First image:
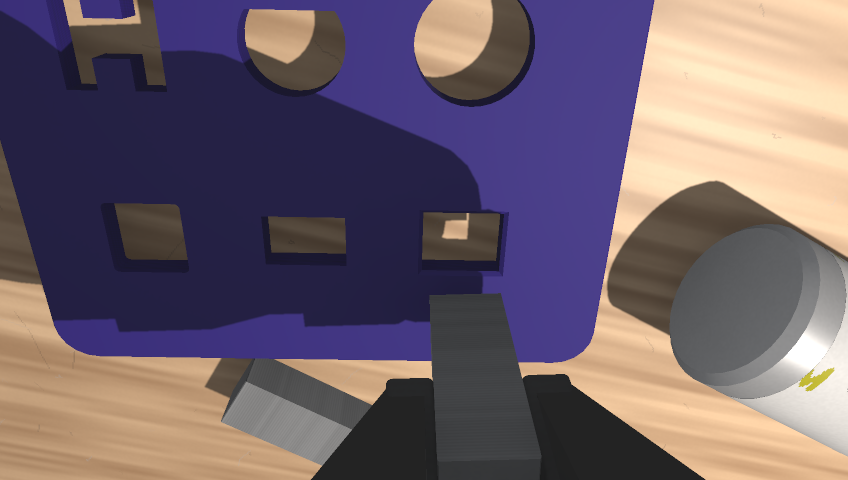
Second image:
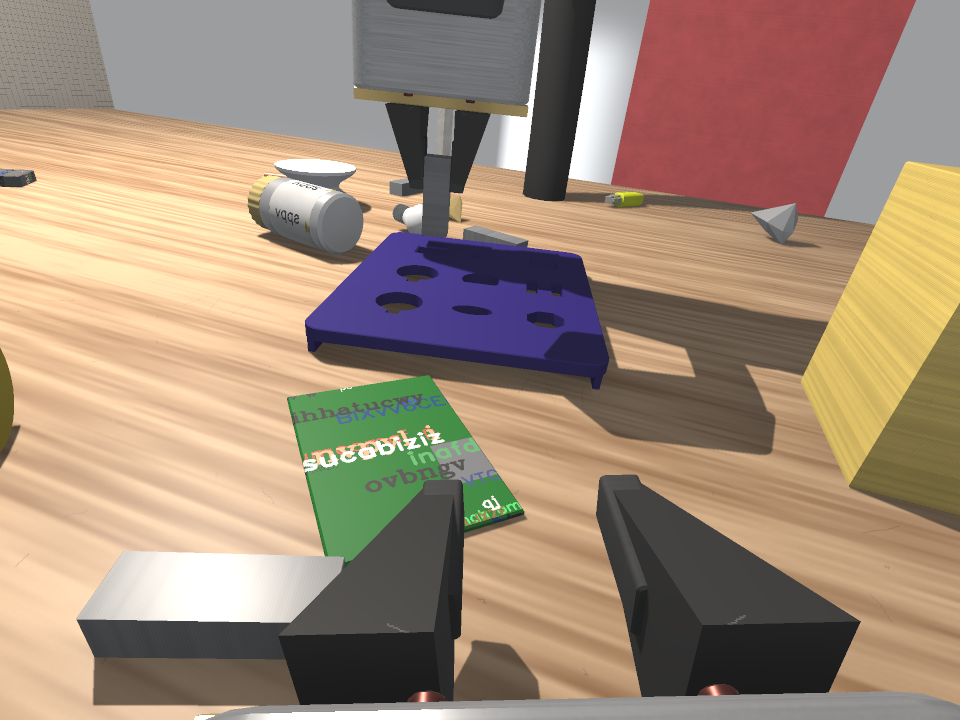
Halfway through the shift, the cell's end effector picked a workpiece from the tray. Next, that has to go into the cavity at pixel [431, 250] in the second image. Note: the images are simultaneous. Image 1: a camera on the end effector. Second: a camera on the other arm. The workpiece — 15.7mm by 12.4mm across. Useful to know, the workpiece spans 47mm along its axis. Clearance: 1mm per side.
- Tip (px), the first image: (464,317)
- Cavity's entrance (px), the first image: (462,244)
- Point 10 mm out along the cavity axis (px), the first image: (465,266)
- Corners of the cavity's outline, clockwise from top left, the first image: (423,214), (504,215), (499,273), (421,271)
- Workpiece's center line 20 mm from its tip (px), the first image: (472,375)
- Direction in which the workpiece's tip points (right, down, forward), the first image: [0.00, -0.44, 0.90]
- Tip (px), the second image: (434,234)
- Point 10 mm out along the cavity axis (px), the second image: (432,234)
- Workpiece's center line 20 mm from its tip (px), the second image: (436,202)
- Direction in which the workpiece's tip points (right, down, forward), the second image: [-0.10, 0.87, 0.48]
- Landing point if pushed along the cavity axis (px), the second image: (434,243)
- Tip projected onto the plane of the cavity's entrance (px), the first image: (462,302)
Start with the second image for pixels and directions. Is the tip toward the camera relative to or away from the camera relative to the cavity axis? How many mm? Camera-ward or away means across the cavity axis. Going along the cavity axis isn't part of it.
15 mm away
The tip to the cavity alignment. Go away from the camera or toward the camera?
Toward
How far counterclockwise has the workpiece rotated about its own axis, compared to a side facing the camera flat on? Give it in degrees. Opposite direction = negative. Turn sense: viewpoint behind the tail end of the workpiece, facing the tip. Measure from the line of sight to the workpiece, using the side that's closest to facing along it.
-6
